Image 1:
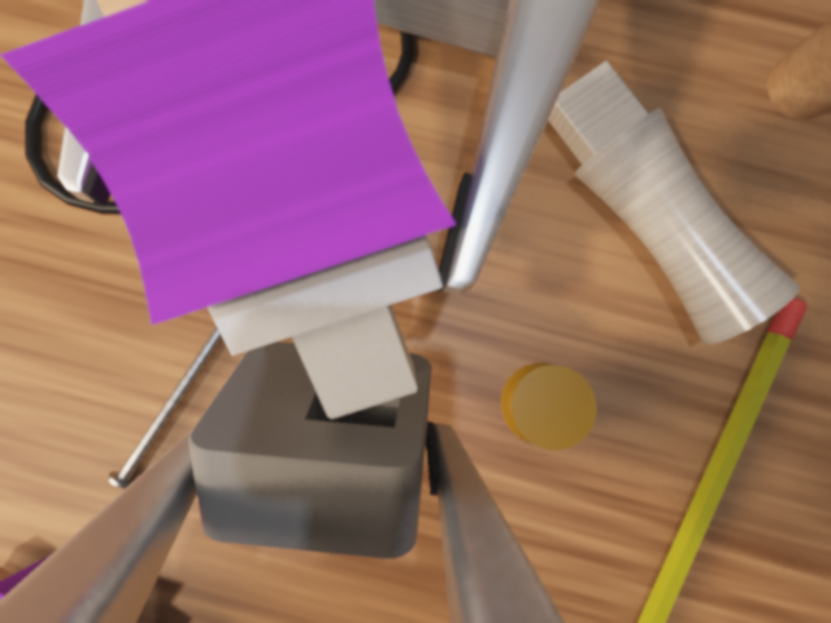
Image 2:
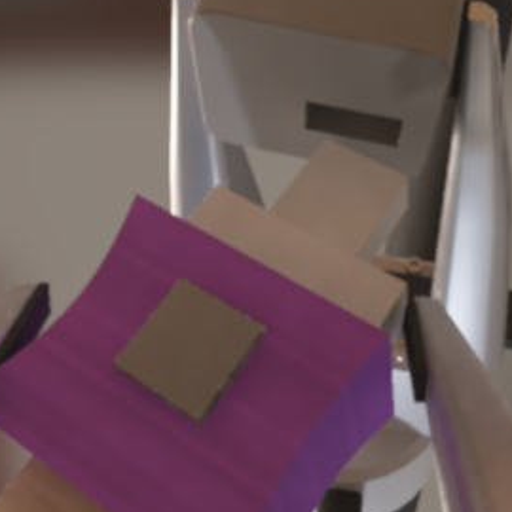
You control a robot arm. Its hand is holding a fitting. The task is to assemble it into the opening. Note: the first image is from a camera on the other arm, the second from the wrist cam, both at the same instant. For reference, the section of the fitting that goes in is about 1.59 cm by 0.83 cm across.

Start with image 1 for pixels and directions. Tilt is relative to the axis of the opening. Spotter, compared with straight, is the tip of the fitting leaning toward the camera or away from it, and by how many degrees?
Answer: Toward the camera, 4°
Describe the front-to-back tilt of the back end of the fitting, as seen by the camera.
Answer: Leaning away from the camera
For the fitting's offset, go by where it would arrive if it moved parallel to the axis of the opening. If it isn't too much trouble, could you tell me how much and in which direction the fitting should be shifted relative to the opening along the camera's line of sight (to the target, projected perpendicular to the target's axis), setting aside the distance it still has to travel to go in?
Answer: 4 mm away from the camera
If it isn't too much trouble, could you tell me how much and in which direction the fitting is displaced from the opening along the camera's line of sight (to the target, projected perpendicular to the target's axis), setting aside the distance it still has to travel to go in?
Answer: 4 mm toward the camera
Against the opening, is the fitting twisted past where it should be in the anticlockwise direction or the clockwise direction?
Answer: anticlockwise
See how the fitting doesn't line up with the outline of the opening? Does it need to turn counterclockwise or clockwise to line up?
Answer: clockwise
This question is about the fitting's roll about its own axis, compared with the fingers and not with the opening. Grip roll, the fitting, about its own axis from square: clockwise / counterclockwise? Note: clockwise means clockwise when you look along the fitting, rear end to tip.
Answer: counterclockwise
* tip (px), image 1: [373, 393]
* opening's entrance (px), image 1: [353, 409]
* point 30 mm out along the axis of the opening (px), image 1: [354, 258]
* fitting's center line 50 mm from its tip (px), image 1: [256, 105]
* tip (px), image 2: [367, 171]
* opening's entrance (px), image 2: [352, 124]
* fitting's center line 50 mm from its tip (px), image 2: [180, 433]
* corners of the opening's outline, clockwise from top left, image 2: [305, 100], [403, 120], [397, 147], [304, 128]
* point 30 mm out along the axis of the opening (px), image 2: [314, 291]
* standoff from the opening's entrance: 6 mm
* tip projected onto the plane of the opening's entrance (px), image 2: [374, 139]
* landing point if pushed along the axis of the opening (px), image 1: [373, 422]
